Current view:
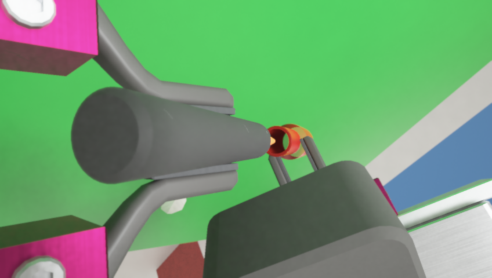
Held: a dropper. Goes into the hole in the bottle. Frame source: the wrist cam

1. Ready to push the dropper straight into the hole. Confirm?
Yes. It's lined up and straight, so push it straight in.

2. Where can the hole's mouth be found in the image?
(276, 141)

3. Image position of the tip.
(273, 141)

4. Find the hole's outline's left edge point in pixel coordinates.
(264, 141)

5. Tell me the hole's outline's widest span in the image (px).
25 px

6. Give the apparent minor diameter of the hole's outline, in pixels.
25 px

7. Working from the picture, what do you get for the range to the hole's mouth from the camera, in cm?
13.0 cm

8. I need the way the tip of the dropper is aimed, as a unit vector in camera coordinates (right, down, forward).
[0.28, 0.01, 0.96]

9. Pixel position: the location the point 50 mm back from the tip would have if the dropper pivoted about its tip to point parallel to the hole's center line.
(230, 139)

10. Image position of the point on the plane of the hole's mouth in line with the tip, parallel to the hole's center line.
(277, 141)

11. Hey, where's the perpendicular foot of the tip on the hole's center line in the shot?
(272, 141)
